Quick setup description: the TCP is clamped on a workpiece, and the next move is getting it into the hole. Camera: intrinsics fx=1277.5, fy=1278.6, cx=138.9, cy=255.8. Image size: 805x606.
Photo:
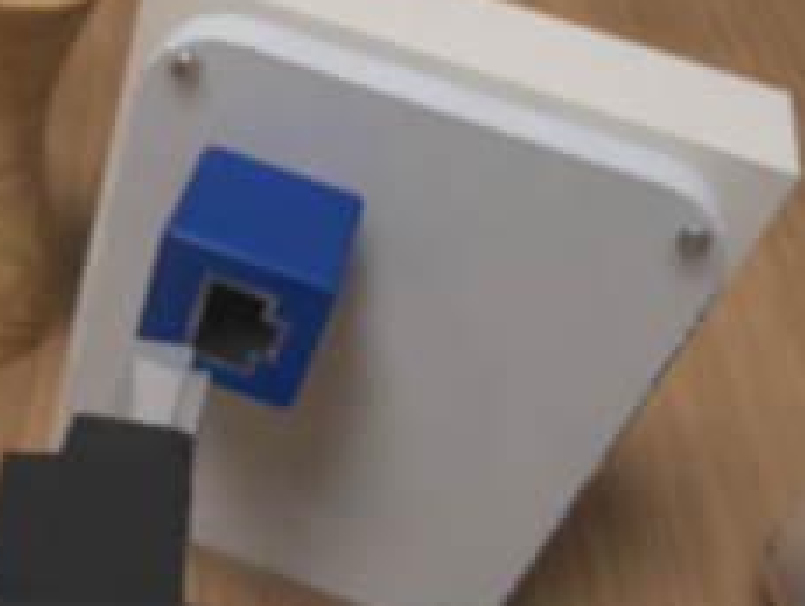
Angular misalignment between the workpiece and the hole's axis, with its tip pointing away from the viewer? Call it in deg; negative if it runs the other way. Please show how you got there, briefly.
If it were straight, the workpiece would be seen about 47° from end-on
It's seen about 45° from end-on
Its rear end leans 47 - 45 = 2° toward the viewer, so its tip points away from the viewer
So: +2

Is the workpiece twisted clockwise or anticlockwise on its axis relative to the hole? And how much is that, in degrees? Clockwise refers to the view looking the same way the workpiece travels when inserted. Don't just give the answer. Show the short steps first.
Across its tip, its midline runs from (125, 373) to (200, 385)
Matched to the hole, that would run from (126, 368) to (199, 390)
So it's rolled about 11° anticlockwise
So: 11° anticlockwise

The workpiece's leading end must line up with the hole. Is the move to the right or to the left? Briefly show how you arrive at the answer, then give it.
Tip at (162, 379), hole at (228, 325)
Gap along the axis ≈ 9.7 mm
Pushed straight in, it lands at (186, 324)
Its miss has a component of 39.6 px to the left
Scale that way ≈ 8.4 px/mm
Offset = 39.6 / 8.4 = 4.7 mm
So: Right

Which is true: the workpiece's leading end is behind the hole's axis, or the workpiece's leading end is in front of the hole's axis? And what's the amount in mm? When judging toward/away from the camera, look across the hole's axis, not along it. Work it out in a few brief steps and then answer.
Tip at (162, 379), hole at (228, 325)
Gap along the axis ≈ 9.7 mm
Pushed straight in, it lands at (186, 324)
Its miss has a component of 15.2 px away from the viewer
Scale that way ≈ 5.99 px/mm
Offset = 15.2 / 5.99 = 2.5 mm
So: 2.5 mm behind

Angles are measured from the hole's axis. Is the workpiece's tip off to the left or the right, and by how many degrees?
The left, 4°

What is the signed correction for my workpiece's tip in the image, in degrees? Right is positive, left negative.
4°

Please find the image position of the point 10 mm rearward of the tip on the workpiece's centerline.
(143, 441)

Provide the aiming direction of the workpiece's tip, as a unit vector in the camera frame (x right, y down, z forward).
[0.22, -0.60, 0.77]

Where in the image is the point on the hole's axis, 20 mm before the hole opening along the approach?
(181, 446)

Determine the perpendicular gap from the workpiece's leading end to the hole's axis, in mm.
5.4
